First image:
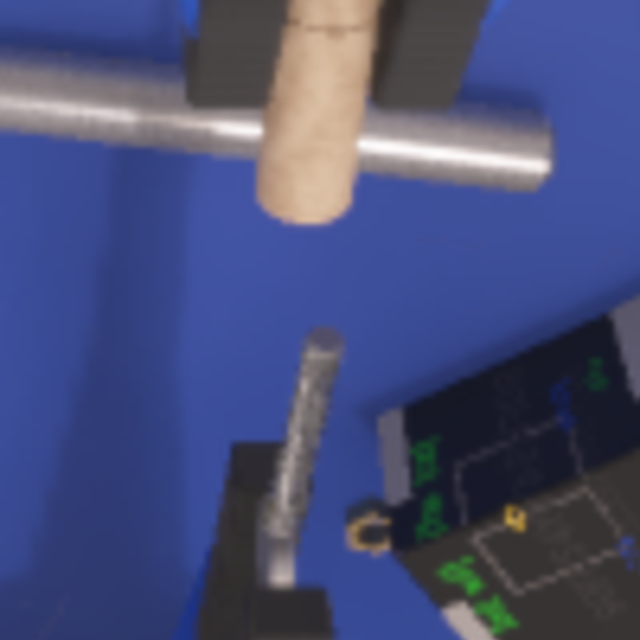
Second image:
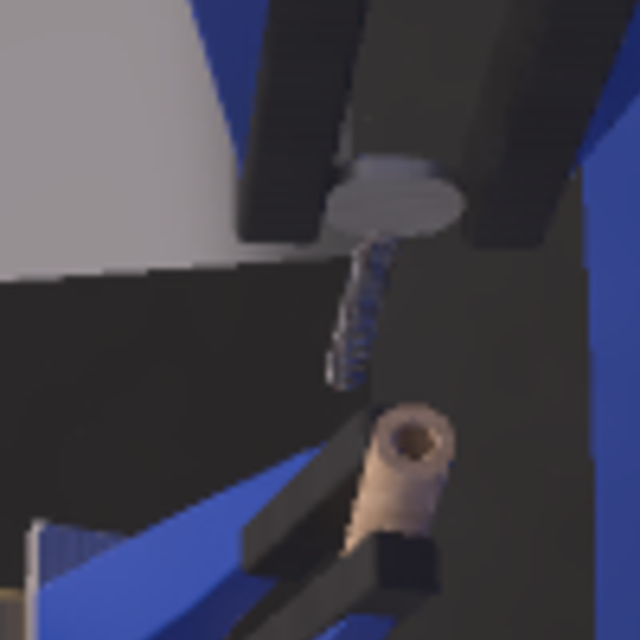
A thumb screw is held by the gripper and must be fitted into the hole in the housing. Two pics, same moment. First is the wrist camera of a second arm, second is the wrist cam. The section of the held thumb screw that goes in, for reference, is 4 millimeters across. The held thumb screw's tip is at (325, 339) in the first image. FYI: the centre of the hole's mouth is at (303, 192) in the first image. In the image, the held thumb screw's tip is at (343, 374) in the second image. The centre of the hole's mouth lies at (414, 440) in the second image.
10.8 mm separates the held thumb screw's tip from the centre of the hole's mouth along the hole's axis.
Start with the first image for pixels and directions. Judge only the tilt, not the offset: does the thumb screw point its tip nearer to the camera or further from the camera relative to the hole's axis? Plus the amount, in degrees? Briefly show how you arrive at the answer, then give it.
Tip at (325, 339)
30 mm back along its center line: (279, 531)
If it were straight, that would be at (291, 536)
The difference has a component of 3.3 px further from the camera
At about 6.92 px/mm, that's 3.3 / 6.92 = 0.5 mm
Its back end leans asin(0.5 / 30) = 1° that way, so its tip points nearer to the camera
Final answer: 1° nearer

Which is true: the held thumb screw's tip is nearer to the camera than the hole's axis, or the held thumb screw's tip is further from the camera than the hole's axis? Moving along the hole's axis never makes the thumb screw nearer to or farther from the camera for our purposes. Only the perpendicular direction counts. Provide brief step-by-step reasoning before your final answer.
The first image: tip at (325, 339), hole at (303, 192)
The second image: tip at (343, 374), hole at (414, 440)
Let g be the gap along the axis, d the offset away from the first image's camera, and s the offset to the right in the first image
s ≈ 4.2 mm
In the first image it looks 13.7 mm out along the axis: 0.79 g - 0.61 d + 0.01 s = 13.7
In the second image it looks 4.7 mm out along the axis: 0.51 g + 0.46 d + 0.73 s = 4.7
Solving: g = 10.8 mm, d = -8.4 mm
Final answer: nearer

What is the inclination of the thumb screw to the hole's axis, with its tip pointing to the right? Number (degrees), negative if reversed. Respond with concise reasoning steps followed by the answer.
Tip at (325, 339)
30 mm back along its center line: (279, 531)
If it were straight, that would be at (291, 536)
The difference has a component of 13.0 px to the left
At about 9.08 px/mm, that's 13.0 / 9.08 = 1.4 mm
Its back end leans asin(1.4 / 30) = 3° that way, so its tip points to the right
Final answer: 3
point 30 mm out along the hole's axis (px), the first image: (273, 409)
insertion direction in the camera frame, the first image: [0.00, -0.79, -0.62]
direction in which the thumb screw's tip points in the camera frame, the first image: [0.05, -0.77, -0.64]
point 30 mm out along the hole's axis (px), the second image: (458, 291)
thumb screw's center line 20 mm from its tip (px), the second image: (370, 274)
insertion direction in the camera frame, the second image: [0.02, 0.55, 0.83]
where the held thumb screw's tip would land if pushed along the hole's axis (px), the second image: (333, 424)
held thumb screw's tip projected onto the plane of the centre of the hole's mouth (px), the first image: (338, 254)

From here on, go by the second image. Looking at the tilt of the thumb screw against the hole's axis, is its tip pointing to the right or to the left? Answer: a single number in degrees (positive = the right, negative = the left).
-2

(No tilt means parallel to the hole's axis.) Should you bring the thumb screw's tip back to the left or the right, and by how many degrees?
The right, 2°
